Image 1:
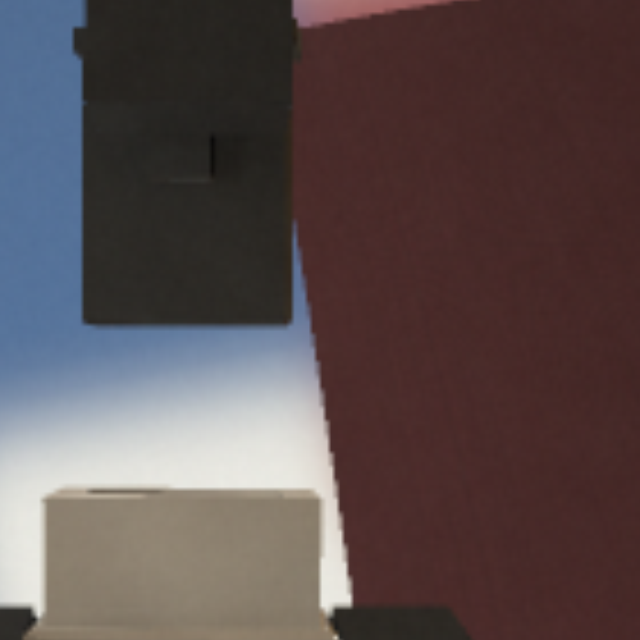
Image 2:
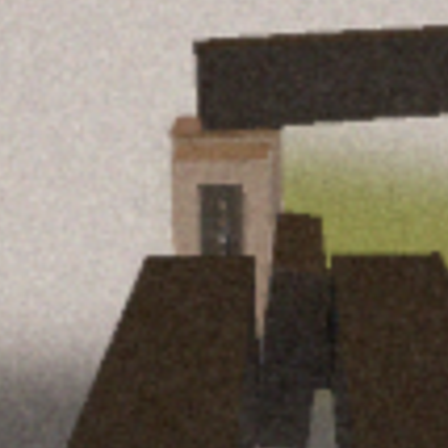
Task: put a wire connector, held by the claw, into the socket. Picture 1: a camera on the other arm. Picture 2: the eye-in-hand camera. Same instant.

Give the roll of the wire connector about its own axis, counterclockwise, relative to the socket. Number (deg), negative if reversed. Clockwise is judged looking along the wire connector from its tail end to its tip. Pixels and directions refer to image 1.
-8
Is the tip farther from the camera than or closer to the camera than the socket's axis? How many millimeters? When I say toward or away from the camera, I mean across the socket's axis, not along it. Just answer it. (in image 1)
8 mm closer
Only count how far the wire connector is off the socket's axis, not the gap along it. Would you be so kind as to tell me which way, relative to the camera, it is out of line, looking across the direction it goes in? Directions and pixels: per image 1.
Toward the camera
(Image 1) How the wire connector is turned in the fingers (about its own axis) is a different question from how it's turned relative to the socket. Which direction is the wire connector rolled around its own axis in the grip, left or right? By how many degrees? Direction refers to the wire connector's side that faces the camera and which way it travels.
8° left
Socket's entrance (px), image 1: x=184, y=492
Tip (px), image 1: x=187, y=324
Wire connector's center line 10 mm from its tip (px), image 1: x=188, y=191
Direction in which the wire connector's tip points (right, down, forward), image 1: [0.00, 0.99, 0.15]
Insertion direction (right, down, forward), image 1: [0.00, 0.99, 0.15]
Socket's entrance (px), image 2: x=222, y=251
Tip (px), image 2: x=290, y=281
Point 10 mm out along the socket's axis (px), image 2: x=217, y=277
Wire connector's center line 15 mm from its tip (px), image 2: x=290, y=332
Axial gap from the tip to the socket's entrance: 13 mm
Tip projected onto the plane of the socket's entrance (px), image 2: x=289, y=246
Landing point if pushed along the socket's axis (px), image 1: x=186, y=500
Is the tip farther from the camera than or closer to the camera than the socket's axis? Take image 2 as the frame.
Closer
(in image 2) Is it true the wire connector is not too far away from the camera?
Yes
